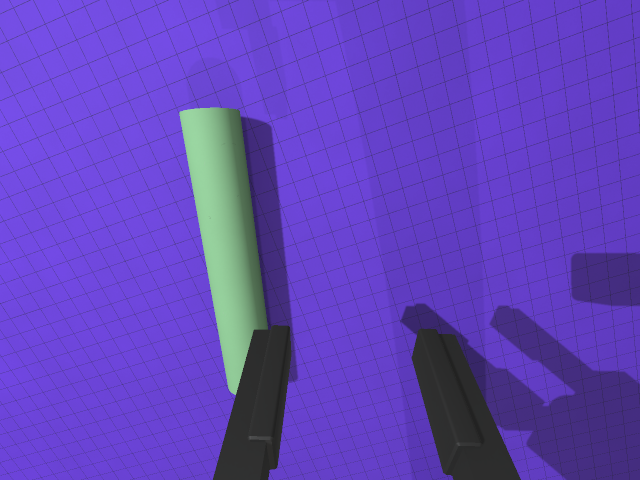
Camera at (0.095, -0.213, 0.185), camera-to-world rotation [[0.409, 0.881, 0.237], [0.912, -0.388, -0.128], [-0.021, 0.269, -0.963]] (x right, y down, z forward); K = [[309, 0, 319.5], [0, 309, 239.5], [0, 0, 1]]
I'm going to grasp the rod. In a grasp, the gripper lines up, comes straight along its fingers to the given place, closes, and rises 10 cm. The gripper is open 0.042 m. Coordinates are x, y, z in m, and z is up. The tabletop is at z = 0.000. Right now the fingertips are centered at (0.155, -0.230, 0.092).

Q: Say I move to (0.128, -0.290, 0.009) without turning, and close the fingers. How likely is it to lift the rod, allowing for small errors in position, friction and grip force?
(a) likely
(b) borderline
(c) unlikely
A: a

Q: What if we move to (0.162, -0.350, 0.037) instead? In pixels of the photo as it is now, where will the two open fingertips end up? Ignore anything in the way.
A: (115, 366) and (188, 368)

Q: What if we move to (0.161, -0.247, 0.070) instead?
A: (266, 335) and (365, 337)

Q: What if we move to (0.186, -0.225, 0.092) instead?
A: (337, 405) and (453, 408)

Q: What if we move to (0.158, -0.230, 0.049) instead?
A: (303, 292) and (391, 294)

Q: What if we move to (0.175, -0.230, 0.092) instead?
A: (314, 384) and (432, 387)

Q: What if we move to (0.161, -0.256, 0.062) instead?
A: (250, 331) and (343, 333)

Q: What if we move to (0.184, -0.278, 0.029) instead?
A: (249, 345) and (321, 347)
